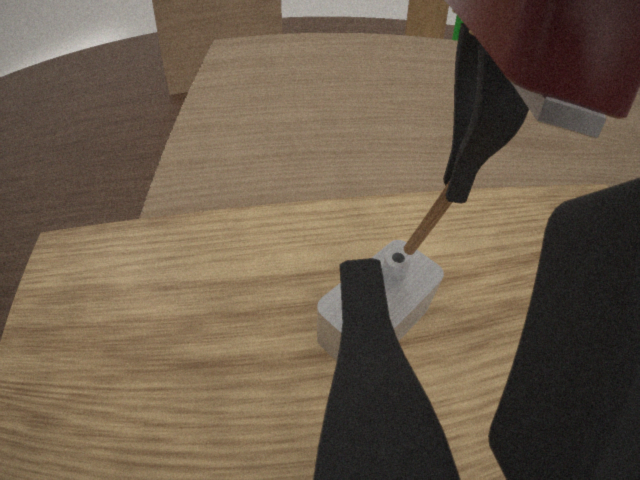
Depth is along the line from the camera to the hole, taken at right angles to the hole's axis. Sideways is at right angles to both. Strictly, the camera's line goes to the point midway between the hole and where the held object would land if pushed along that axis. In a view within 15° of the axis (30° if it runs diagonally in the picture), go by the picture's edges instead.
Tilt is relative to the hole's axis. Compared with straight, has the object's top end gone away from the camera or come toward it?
Toward
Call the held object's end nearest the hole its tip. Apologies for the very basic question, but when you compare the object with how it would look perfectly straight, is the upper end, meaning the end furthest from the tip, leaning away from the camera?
No
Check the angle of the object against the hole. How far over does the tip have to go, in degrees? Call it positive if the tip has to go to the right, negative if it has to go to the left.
+12°
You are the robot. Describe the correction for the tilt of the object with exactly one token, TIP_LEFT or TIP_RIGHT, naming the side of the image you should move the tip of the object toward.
TIP_RIGHT
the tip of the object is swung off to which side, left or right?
left
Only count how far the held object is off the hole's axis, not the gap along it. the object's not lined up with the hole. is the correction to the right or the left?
to the left
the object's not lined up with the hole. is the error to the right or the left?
to the right
